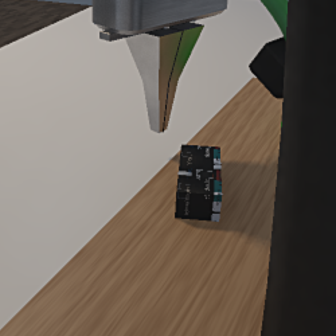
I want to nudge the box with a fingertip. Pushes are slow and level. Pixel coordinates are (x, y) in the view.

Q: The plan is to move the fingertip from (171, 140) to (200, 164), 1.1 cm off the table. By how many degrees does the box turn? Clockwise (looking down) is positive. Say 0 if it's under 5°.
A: 9
